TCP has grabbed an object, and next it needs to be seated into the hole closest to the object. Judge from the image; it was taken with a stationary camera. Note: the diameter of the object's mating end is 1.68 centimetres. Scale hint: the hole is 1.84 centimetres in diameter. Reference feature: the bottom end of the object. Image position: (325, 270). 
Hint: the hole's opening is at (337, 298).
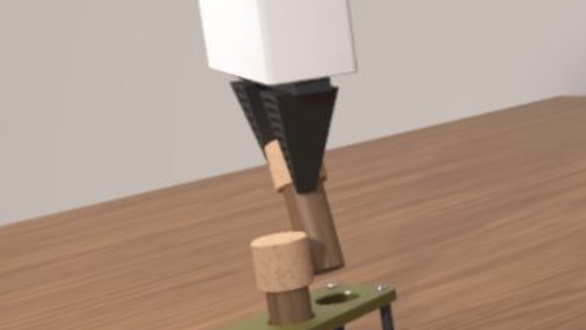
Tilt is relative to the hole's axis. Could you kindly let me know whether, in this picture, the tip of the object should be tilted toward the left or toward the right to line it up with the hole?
The tip should be tilted toward the left.
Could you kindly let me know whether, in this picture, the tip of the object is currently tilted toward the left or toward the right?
The tip is tilted toward the right.
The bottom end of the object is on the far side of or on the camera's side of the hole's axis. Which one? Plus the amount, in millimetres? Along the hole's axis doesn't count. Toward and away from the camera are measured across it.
Hard to tell from this view: probably between 9 mm to the camera's side and 3 mm to the far side. I'd look again from closer, or from another side.
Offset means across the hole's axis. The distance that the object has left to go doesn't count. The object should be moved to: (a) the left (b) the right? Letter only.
b
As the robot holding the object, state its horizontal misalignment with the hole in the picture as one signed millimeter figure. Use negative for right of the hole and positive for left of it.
+3 mm
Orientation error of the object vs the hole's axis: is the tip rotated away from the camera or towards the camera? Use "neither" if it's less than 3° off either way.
towards
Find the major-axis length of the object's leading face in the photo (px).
42
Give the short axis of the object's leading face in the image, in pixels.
5
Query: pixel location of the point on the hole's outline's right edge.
(359, 294)
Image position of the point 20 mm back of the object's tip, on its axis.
(312, 224)
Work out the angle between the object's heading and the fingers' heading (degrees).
23.0
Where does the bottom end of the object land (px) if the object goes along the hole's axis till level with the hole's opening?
(329, 300)
